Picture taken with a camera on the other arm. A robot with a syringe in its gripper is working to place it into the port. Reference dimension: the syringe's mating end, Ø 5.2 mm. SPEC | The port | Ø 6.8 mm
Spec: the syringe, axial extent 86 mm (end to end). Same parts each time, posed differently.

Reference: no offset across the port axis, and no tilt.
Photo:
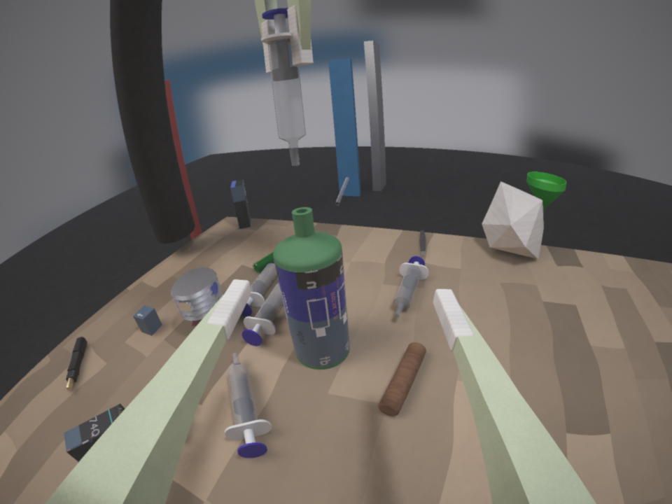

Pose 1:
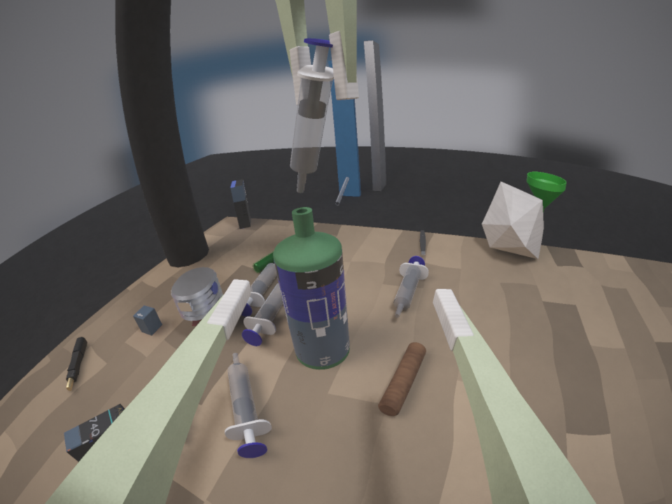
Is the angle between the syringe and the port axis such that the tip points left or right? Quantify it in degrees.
Left, 12°

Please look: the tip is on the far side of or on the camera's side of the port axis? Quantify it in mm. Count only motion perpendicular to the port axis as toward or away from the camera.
Far side, 4.3 mm

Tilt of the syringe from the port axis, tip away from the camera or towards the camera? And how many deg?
Away, 18°

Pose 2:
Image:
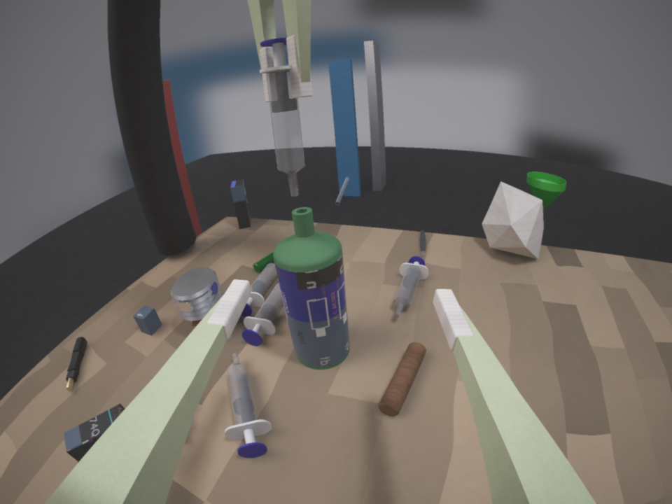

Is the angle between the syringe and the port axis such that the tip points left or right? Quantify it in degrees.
0°

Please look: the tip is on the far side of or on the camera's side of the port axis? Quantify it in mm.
Camera's side, 1.6 mm

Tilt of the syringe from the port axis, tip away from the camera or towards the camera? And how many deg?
Away, 2°

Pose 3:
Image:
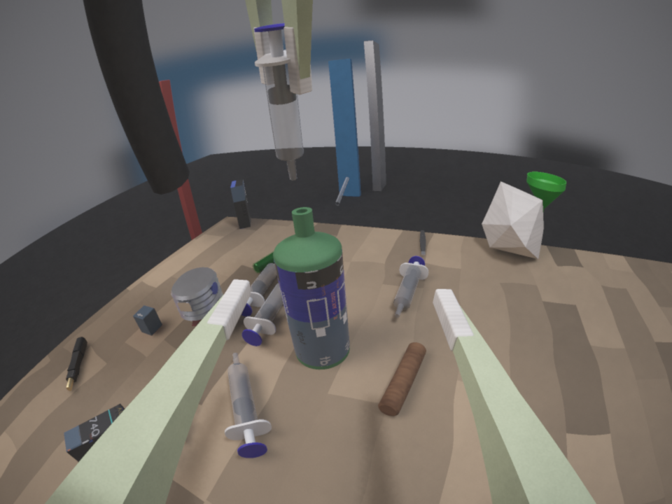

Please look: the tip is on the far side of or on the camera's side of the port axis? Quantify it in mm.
Far side, 4.0 mm

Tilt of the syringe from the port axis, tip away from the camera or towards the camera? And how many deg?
Away, 19°

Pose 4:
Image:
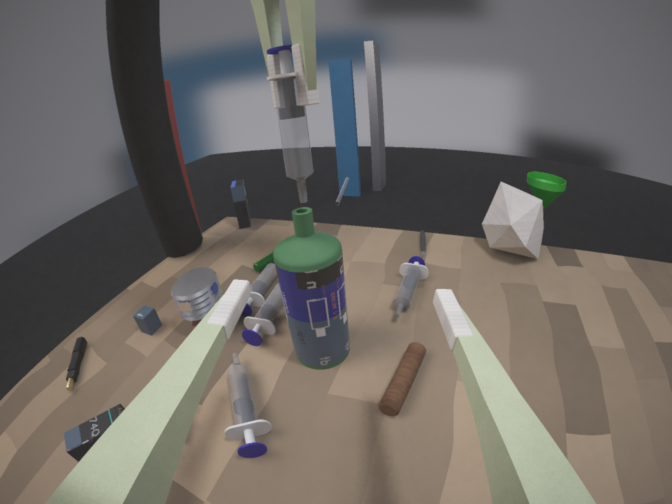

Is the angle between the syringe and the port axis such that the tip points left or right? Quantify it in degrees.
Right, 1°

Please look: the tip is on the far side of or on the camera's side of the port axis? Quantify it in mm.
Camera's side, 2.8 mm

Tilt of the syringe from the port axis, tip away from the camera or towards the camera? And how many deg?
0°

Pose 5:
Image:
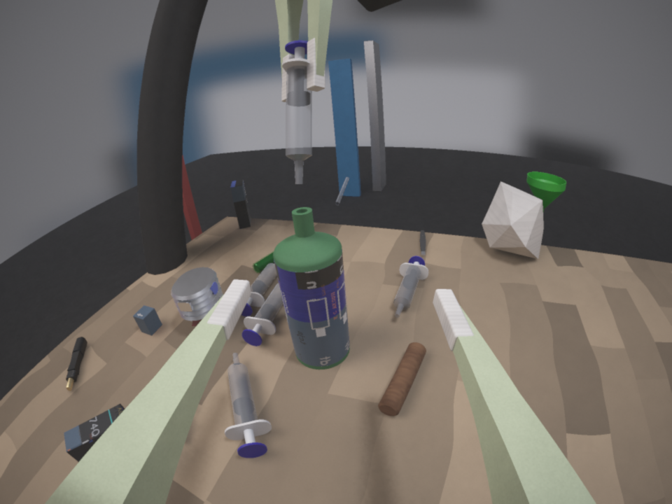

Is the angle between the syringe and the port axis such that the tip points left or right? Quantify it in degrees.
Left, 7°

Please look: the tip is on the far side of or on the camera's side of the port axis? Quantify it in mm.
Far side, 2.0 mm

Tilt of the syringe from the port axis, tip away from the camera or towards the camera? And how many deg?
Towards, 17°
